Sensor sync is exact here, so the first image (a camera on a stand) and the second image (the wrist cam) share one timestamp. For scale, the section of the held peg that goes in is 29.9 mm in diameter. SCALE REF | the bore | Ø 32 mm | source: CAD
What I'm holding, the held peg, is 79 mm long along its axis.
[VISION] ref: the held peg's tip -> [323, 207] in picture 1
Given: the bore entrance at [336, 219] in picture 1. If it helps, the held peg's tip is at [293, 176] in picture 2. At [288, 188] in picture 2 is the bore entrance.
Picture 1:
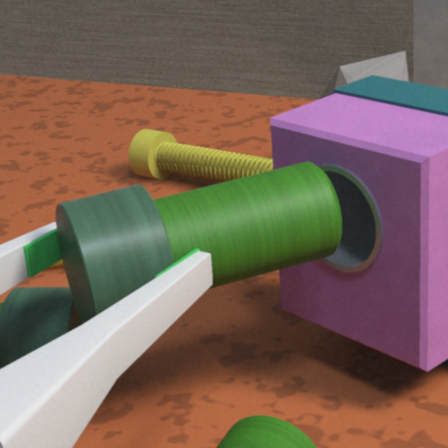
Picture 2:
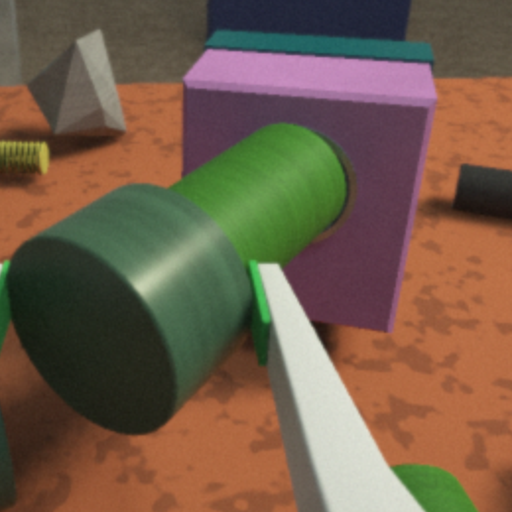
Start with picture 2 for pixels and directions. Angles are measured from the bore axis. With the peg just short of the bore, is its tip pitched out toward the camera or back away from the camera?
Out toward the camera

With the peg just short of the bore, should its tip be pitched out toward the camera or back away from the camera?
Back away from the camera

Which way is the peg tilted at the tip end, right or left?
Right

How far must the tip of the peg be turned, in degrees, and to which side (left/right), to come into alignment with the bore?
21 degrees, left

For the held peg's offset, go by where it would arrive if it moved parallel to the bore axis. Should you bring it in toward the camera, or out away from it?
Out away from it

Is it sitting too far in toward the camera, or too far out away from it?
Too far in toward the camera
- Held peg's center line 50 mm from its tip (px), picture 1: [170, 247]
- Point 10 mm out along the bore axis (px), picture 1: [314, 229]
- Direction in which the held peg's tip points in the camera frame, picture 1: [0.94, -0.25, 0.23]
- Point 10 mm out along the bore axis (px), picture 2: [284, 204]
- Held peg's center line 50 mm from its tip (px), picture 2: [179, 265]
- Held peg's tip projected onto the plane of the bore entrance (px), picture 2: [296, 165]
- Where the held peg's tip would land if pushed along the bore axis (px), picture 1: [339, 199]
